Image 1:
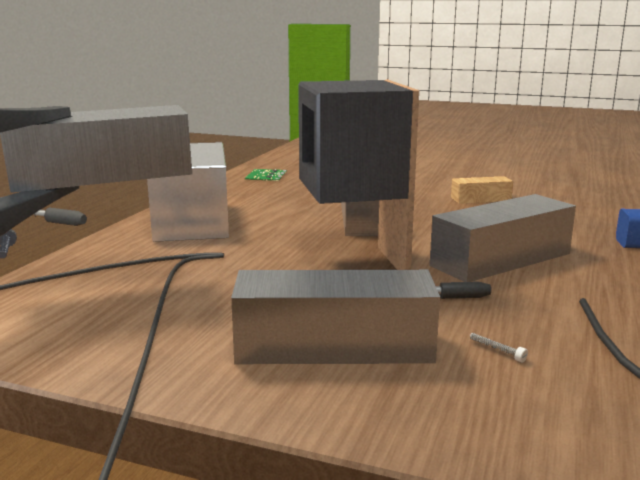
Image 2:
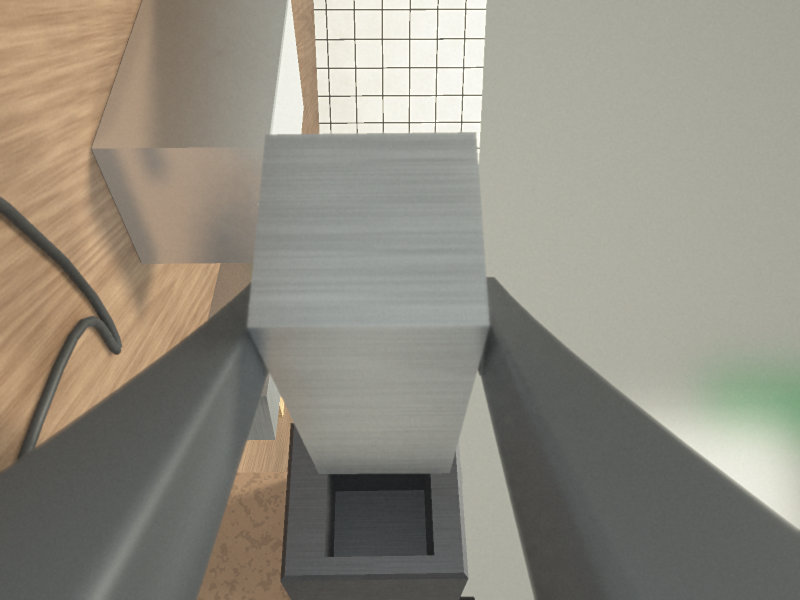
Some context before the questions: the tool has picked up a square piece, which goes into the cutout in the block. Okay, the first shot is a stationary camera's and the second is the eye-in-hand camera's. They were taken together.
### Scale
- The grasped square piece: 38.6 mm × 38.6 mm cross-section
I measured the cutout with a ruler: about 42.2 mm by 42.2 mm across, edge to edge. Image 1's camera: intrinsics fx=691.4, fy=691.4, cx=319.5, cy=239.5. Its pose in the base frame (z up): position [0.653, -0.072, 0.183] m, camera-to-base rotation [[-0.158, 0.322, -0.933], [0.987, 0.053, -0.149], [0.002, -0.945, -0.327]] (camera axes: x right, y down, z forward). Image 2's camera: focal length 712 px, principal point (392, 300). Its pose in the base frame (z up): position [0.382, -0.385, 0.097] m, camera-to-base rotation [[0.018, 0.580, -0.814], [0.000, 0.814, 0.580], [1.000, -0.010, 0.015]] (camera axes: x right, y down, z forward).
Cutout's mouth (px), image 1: (308, 138)
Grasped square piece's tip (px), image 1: (185, 138)
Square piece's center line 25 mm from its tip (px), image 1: (146, 142)
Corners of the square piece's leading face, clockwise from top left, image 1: (178, 104), (187, 114), (192, 174), (183, 161)
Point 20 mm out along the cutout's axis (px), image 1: (278, 139)
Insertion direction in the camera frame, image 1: [0.98, -0.07, 0.20]
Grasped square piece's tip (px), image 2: (384, 410)
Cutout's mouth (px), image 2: (379, 501)
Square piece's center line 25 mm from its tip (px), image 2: (382, 383)
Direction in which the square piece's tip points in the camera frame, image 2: [0.01, 0.44, 0.90]
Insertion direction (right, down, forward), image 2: [-0.01, 0.55, 0.84]
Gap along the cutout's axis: 81.2 mm
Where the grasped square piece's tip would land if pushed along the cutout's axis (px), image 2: (385, 494)
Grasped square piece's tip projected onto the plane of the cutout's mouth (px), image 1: (307, 134)

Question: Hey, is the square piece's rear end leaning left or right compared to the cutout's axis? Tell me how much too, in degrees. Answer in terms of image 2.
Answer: 1.3° left

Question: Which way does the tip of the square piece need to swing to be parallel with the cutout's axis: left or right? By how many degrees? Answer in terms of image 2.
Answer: 1.3° left

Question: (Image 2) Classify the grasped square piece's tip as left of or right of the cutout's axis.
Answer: Right

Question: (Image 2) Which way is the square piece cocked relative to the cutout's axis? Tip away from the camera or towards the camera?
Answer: Away

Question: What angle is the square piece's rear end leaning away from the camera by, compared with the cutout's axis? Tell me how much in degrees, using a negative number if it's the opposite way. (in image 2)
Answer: -7.1

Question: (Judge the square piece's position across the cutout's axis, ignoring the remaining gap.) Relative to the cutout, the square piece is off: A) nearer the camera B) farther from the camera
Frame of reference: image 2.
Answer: B

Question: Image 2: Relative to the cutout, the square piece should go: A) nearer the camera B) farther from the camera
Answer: A

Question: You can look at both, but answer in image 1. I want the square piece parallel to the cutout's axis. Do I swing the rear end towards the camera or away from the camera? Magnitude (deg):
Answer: 6.8° away
